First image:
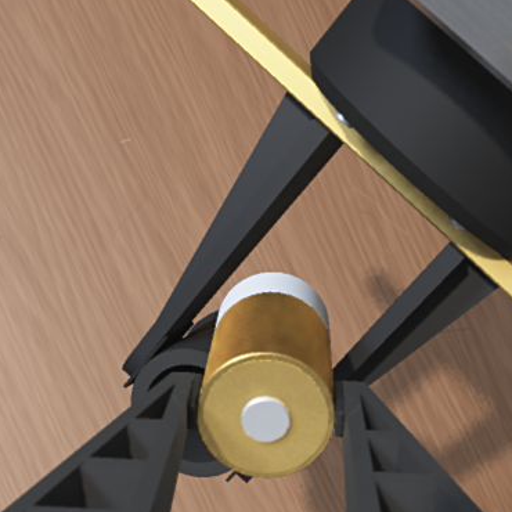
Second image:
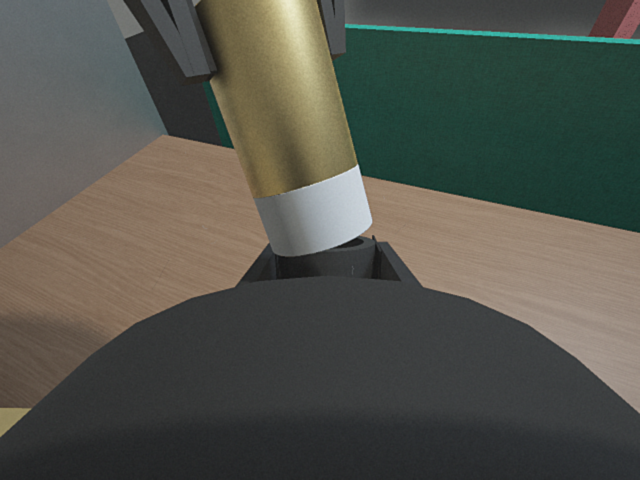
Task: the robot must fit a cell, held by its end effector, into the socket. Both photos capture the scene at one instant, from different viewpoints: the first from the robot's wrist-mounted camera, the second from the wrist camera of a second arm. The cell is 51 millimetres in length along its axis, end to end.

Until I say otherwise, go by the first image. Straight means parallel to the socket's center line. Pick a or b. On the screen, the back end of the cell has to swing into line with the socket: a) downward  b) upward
b
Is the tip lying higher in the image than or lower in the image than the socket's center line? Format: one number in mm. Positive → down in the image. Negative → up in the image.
-28.7
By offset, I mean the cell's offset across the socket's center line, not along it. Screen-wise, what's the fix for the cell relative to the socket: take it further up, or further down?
Take it further down on the screen.
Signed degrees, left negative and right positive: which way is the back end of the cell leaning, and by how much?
+17°
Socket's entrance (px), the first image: (192, 414)
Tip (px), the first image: (273, 325)
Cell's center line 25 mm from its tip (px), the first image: (270, 366)
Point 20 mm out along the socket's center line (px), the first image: (159, 443)
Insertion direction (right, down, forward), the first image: [0.30, -0.33, 0.89]
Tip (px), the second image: (321, 234)
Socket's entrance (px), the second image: (328, 241)
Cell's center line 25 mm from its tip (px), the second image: (290, 133)
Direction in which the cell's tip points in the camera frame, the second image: [0.29, 0.91, 0.30]
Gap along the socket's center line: 9.3 mm
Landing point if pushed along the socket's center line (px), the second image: (322, 269)
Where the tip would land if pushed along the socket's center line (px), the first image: (286, 315)
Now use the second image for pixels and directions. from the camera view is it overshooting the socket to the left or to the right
to the left
